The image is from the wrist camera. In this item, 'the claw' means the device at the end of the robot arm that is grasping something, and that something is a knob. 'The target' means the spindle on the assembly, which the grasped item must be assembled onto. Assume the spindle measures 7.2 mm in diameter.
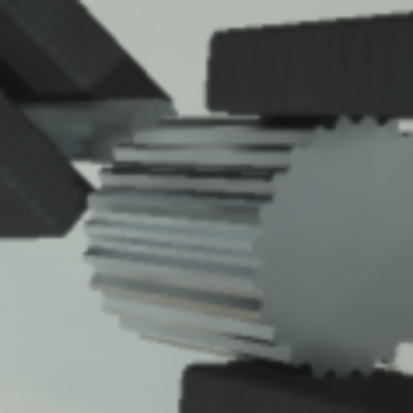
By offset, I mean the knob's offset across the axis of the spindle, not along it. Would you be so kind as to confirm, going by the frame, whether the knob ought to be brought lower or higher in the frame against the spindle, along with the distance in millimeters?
Higher, 10.3 mm
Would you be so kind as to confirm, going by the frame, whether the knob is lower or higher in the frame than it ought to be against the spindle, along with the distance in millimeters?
Lower, 10.3 mm
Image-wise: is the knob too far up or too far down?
Too far down
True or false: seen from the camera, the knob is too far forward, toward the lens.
False
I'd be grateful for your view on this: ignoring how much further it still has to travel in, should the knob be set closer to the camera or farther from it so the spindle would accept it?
closer
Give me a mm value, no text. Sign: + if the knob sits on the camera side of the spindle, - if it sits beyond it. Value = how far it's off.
-0.9
